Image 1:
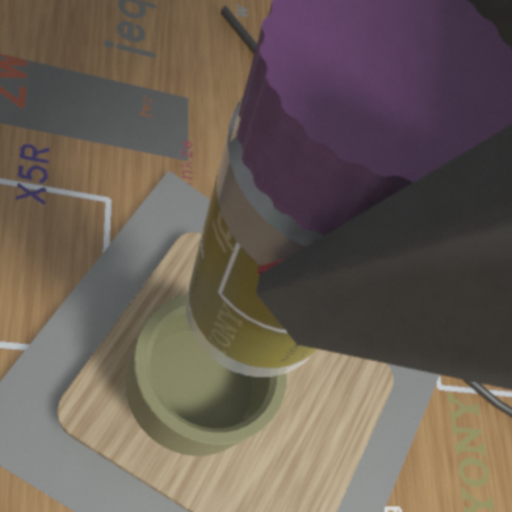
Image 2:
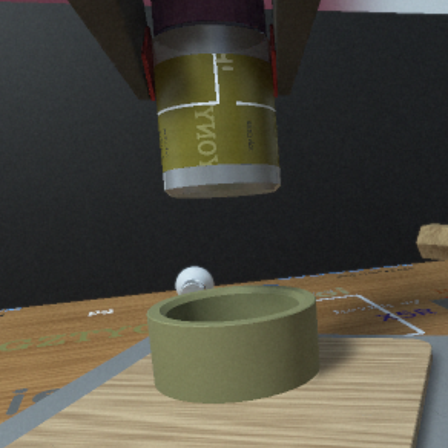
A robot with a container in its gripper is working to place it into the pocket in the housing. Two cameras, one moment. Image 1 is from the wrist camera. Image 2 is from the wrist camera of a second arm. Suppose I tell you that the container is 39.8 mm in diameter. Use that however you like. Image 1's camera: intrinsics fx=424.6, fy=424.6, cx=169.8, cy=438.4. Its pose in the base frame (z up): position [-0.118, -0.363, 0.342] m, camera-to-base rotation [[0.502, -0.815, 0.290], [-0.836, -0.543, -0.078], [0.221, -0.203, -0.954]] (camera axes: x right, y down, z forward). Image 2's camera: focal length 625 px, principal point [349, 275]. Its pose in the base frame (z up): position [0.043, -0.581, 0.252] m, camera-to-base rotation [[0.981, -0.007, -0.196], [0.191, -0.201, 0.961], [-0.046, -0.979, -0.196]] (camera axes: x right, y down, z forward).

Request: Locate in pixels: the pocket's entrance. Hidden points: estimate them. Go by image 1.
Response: [214, 365]
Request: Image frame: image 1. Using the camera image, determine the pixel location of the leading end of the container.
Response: [254, 313]
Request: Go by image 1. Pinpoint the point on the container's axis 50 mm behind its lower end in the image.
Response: [340, 162]
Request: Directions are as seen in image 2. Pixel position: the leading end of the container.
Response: [224, 193]
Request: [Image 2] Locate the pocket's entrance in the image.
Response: [233, 302]
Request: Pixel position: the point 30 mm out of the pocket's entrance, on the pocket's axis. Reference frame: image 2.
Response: [226, 219]
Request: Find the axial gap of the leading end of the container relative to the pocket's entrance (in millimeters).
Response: 39 mm
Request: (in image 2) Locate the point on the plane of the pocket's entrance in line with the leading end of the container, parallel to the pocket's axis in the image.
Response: [233, 301]
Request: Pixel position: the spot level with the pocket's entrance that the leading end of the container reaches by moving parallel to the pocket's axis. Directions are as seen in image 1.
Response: [211, 364]
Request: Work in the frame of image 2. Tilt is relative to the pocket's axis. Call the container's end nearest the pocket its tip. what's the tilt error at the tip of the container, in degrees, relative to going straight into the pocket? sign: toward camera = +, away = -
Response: +7°
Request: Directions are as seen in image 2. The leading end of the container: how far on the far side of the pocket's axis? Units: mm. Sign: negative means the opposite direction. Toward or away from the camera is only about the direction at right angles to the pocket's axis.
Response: 1
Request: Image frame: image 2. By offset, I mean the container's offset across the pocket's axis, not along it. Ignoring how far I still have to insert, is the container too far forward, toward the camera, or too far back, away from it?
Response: It's too far back.
